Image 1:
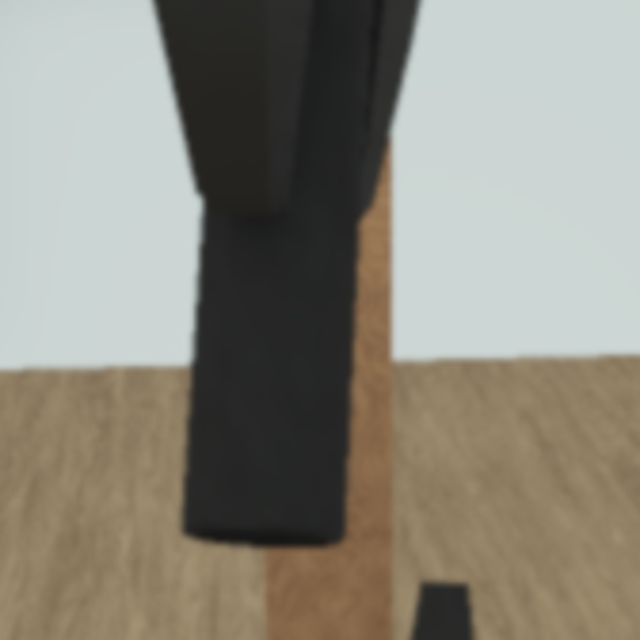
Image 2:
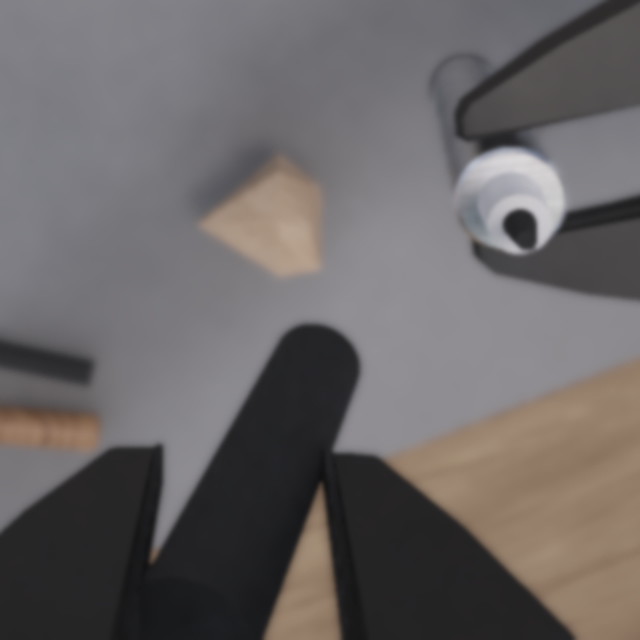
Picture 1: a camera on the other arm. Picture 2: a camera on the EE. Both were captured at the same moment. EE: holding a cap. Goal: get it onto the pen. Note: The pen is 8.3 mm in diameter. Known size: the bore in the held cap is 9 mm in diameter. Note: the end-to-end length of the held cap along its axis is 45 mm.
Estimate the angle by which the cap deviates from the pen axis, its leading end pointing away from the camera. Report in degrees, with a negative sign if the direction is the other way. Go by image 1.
-9
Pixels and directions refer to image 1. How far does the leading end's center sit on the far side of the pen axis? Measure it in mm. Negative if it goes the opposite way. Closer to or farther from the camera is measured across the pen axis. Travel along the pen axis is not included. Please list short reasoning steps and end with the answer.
Image 1: leading end at x=262, y=539, pen at x=444, y=582
Image 2: leading end at x=317, y=362, pen at x=526, y=241
Let g be the gap along the axis, d the offset away from image 1's camera, and s the offset to the right in image 1
s ≈ -10.5 mm
In image 1 it looks 2.4 mm out along the axis: 1.0 g + 0.05 d = 2.4
In image 2 it looks -28.4 mm across the axis (right is positive): -0.98 d + 0.18 s = -28.4
Solving: g = 1.0 mm, d = 27.1 mm
Answer: 27.1
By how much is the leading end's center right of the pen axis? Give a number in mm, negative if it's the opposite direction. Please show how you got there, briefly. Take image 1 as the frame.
Leading end at x=262, y=539, pen at x=444, y=582
Gap along the axis ≈ 1.1 mm
Pushed straight on, it lands at x=262, y=556
Its miss has a component of 180.2 px left
Scale that way ≈ 17.1 px/mm
Offset = 180.2 / 17.1 = 10.5 mm
Answer: -10.5
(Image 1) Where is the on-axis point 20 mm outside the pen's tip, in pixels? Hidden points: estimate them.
x=458, y=193
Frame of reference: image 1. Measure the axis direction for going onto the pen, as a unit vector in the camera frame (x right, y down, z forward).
[-0.04, 1.00, -0.03]
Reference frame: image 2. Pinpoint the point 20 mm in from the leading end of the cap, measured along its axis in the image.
x=275, y=453
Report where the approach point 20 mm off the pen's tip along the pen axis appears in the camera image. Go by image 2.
x=556, y=314
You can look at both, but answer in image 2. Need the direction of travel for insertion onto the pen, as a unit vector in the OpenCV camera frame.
[0.17, -0.26, 0.95]
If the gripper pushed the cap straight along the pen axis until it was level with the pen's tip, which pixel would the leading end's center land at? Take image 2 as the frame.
x=318, y=357
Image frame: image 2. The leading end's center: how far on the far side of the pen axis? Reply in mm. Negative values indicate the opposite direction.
13.9
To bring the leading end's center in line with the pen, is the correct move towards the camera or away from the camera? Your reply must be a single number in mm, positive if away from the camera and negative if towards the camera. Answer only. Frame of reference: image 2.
-13.9
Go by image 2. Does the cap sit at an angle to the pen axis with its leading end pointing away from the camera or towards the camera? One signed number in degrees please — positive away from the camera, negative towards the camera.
-1
